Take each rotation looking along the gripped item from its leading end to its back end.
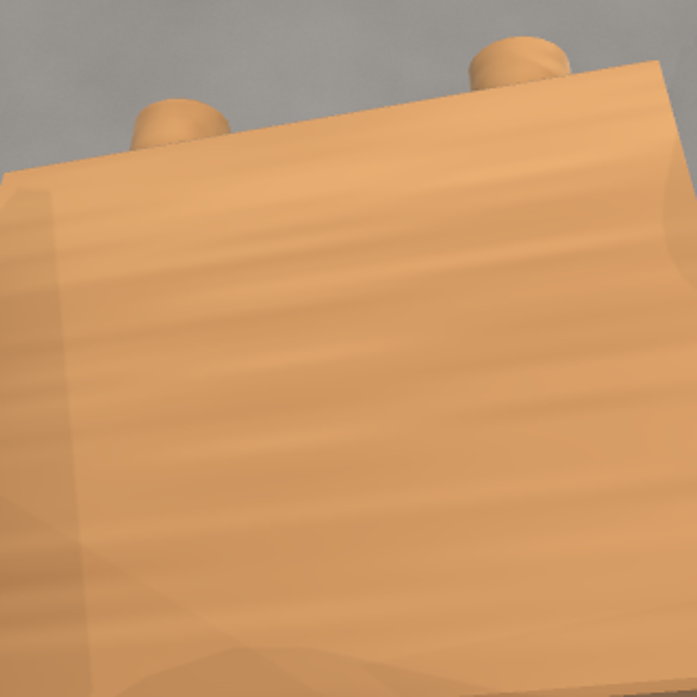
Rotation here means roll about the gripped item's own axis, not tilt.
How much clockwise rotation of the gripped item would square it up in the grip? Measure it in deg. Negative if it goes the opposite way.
-16
